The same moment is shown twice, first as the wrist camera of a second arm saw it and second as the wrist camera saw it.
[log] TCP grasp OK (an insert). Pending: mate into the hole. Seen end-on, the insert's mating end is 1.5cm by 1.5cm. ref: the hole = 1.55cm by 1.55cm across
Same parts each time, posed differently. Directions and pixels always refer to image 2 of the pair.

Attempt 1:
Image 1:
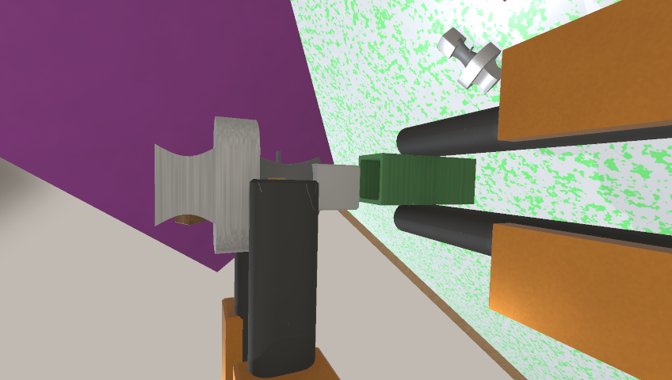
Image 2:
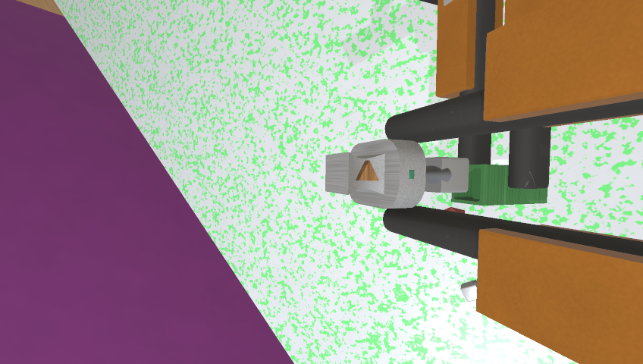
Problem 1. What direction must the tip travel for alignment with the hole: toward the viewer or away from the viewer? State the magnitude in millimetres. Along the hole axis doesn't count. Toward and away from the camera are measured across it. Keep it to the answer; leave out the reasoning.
Away, 3.1 mm
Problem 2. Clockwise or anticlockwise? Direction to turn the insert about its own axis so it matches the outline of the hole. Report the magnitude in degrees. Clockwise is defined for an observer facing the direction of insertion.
0 degrees
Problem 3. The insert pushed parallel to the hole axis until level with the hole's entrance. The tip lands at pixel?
x=472, y=175

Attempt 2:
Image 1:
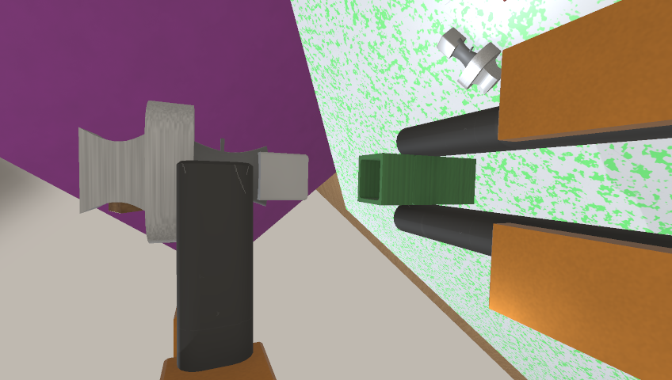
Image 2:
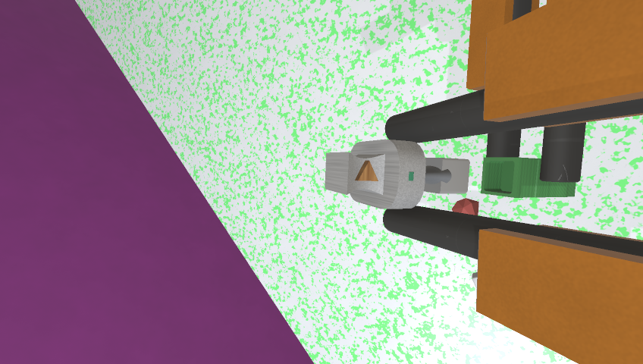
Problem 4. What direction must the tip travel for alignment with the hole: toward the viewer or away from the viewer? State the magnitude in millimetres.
0.0 mm
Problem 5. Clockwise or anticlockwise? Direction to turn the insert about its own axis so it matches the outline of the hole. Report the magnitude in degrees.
0 degrees
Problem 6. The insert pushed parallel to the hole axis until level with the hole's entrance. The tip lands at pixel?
x=498, y=176

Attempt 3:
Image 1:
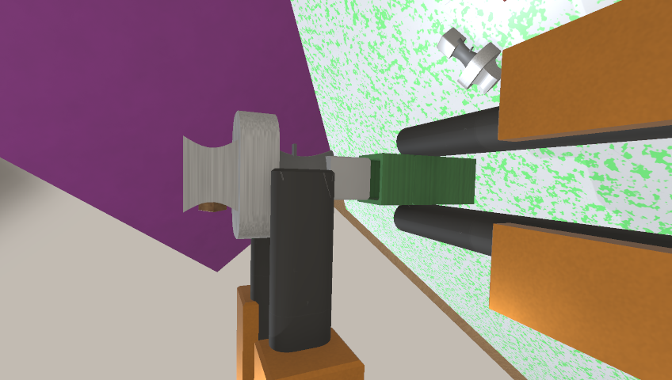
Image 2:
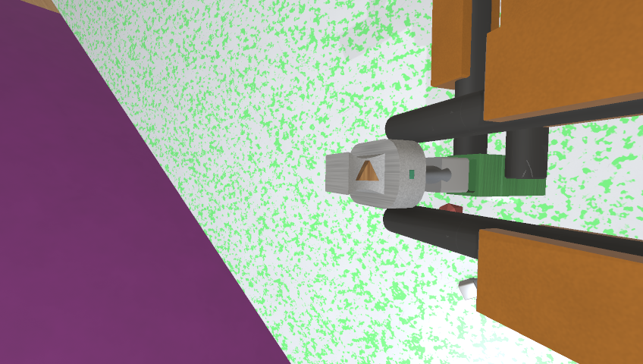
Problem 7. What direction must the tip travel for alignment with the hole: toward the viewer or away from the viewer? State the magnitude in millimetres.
0.0 mm
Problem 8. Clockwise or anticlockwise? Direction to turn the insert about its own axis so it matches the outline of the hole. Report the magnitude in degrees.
0 degrees
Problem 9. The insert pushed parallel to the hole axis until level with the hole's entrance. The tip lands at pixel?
x=461, y=175

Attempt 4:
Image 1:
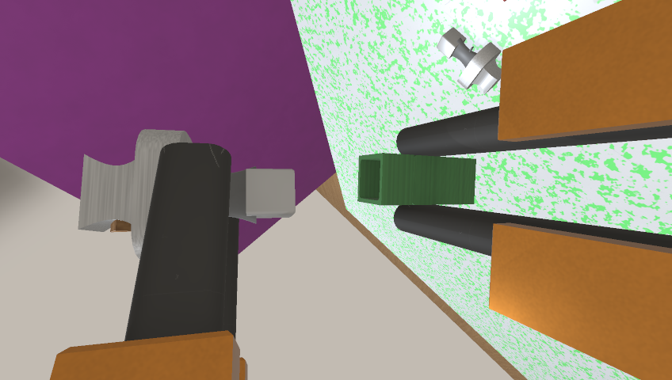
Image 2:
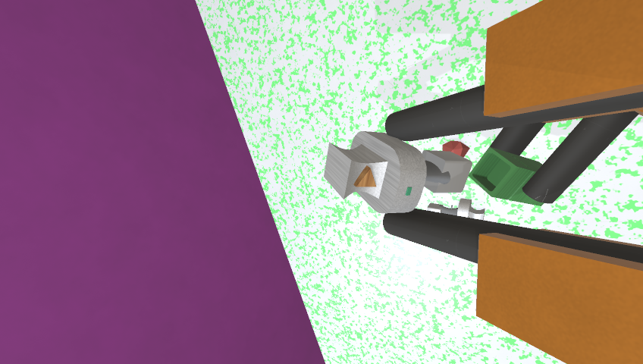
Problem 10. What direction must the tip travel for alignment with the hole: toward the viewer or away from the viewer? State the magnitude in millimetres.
Away, 4.9 mm
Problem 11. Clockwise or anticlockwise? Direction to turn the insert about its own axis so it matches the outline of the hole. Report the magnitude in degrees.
Clockwise, 13 degrees
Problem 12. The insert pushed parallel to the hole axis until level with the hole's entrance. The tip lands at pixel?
x=496, y=180
